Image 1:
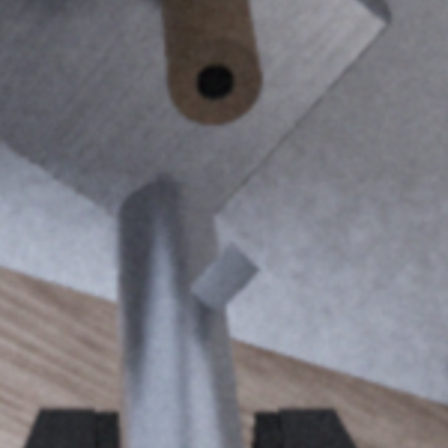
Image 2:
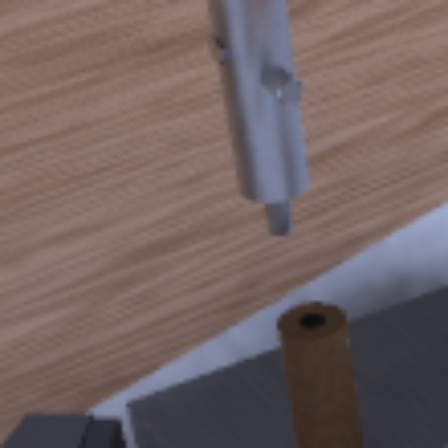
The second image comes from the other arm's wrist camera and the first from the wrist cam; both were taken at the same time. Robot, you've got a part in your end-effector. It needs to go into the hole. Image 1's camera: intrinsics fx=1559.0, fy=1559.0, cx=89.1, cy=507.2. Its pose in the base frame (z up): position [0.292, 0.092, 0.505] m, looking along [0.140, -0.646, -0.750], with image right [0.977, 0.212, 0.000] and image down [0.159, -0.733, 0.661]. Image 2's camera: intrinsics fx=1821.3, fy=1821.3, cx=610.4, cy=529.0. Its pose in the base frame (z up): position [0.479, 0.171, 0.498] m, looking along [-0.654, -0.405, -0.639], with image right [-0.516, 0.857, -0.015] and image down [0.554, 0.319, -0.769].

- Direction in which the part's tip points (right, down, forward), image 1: [0.00, -0.66, 0.75]
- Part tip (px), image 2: [280, 230]
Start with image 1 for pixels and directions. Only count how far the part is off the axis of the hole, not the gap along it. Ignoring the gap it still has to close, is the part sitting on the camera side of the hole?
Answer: No
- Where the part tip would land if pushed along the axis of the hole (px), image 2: [290, 293]
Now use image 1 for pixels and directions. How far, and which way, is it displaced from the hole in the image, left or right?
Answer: 6.2 mm left
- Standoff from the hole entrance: 10.3 mm
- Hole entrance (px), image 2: [312, 320]
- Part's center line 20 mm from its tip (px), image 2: [260, 96]
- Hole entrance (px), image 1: [215, 82]
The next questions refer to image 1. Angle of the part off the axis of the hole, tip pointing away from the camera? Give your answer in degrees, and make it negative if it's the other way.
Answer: 0
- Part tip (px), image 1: [162, 187]
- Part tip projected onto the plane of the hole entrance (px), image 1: [159, 137]
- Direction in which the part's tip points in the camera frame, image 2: [0.02, 0.77, 0.64]
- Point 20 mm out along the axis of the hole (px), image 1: [228, 183]
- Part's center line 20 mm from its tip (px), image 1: [170, 303]
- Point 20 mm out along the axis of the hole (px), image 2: [293, 192]
